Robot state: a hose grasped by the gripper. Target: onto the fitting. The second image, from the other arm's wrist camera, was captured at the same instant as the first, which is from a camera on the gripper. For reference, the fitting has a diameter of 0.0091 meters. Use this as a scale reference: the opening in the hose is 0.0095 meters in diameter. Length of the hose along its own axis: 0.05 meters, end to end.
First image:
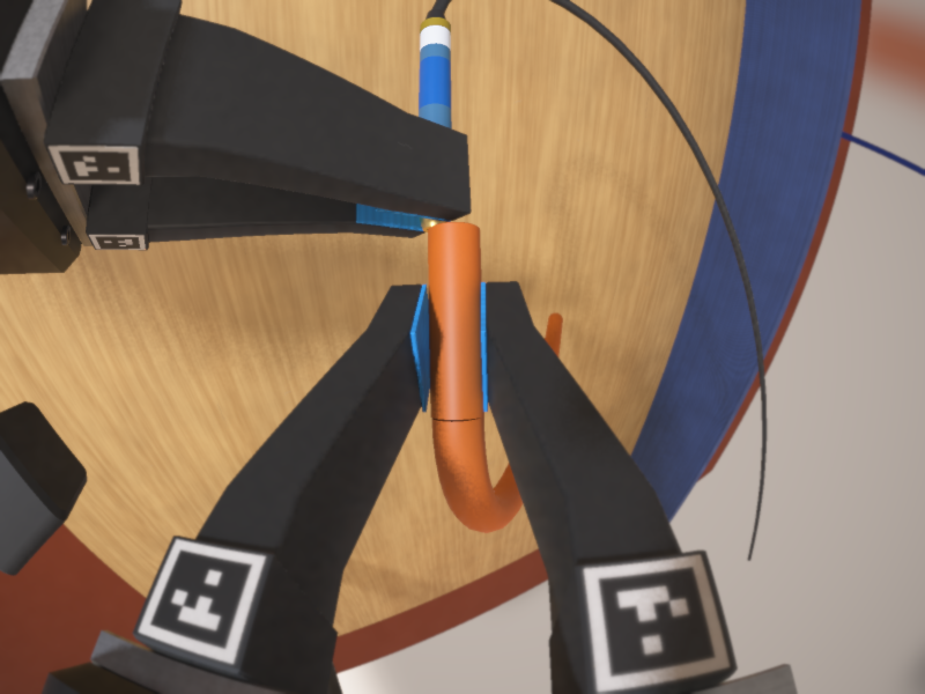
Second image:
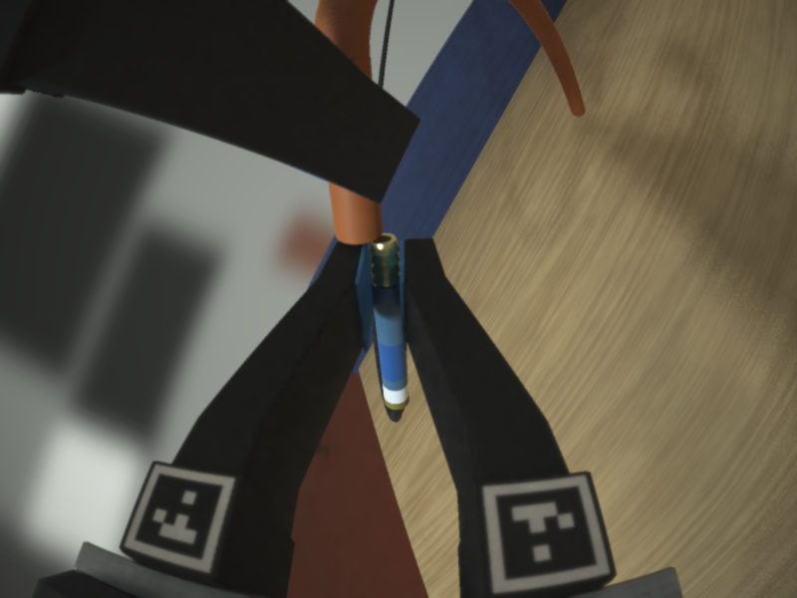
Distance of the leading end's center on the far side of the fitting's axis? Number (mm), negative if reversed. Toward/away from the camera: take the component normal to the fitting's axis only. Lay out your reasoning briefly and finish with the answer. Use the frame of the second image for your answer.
The second image: leading end at (359, 233), fitting at (383, 238)
The first image: leading end at (453, 229), fitting at (435, 229)
Let g be the gap along the axis, d the offset away from the second image's camera, and s the offset to the right in the second image
s ≈ -6.9 mm
In the second image it looks 2.2 mm out along the axis: 0.88 g + 0.48 d + 0.02 s = 2.2
In the first image it looks 5.0 mm across the axis (right is positive): 0.89 d - 0.46 s = 5.0
Solving: g = 1.5 mm, d = 2.1 mm
Final answer: 2.1
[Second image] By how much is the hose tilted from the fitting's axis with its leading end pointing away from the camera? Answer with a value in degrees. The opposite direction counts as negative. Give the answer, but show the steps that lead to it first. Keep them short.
Leading end at (359, 233)
10 mm back along its center line: (356, 202)
If it were straight, that would be at (356, 202)
The difference has a component of 0.0 px closer to the camera
At about 1.36 px/mm, that's 0.0 / 1.36 = 0.0 mm
Its back end leans asin(0.0 / 10) = 0° that way
Final answer: 0
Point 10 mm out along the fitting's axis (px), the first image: (435, 264)
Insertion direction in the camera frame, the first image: [-0.02, -1.00, 0.03]
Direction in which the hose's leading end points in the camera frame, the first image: [-0.02, -1.00, 0.03]
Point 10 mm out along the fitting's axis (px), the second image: (381, 207)
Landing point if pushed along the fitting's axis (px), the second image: (360, 237)
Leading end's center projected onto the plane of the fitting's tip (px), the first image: (453, 223)
